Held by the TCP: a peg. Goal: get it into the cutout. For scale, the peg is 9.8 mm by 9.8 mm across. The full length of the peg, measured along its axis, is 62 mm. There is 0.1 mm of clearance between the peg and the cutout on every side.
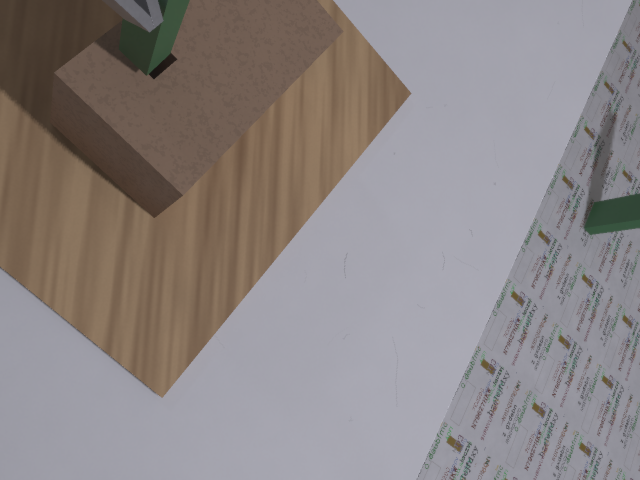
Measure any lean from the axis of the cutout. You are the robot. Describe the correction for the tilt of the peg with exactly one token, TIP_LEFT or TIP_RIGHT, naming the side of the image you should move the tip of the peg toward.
TIP_LEFT

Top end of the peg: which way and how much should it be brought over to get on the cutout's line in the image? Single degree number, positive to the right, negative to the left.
3°

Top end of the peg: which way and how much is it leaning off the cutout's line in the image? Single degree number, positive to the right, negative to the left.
-3°

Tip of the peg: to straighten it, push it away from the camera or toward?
Toward

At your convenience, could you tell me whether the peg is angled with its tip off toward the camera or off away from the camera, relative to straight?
Away

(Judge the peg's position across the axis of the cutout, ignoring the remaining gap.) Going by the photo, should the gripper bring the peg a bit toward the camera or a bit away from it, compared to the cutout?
A bit away from the camera, 1.8 mm.

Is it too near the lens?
Yes

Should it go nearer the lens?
No

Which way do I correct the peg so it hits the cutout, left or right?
right

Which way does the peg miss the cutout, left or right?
left
